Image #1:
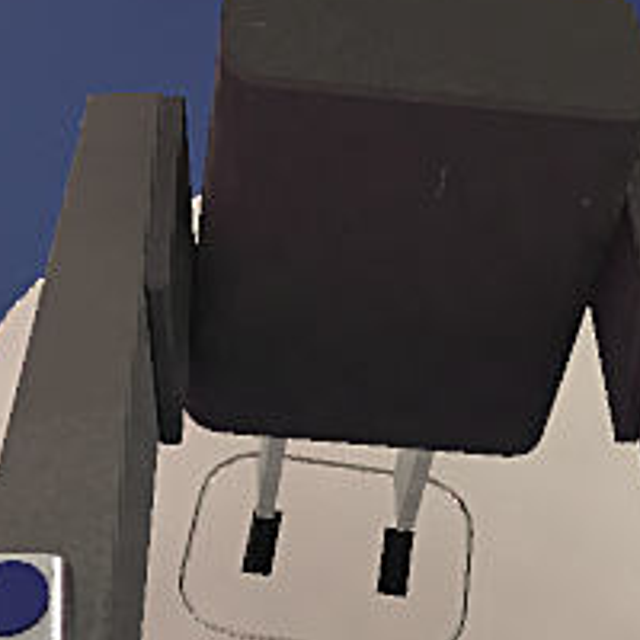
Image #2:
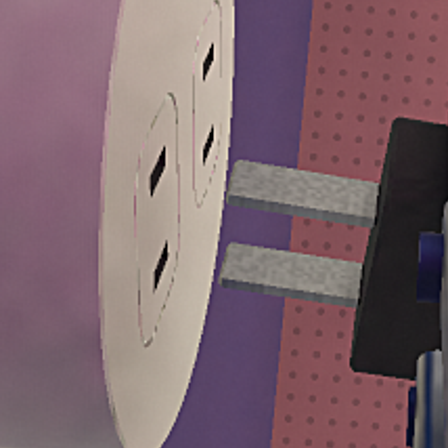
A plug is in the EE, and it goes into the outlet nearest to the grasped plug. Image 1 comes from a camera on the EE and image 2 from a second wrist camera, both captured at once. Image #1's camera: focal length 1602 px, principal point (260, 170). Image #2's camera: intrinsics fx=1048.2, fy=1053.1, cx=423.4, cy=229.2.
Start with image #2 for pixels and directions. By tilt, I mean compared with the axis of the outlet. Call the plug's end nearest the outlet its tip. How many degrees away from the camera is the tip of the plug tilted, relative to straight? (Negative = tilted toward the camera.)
-3°
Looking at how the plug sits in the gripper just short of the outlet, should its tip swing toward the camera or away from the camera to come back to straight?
Its tip should swing 3° away from the camera.
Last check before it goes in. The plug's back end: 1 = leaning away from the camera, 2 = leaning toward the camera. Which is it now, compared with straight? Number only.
1
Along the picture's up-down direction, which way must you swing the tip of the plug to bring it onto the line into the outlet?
Downward
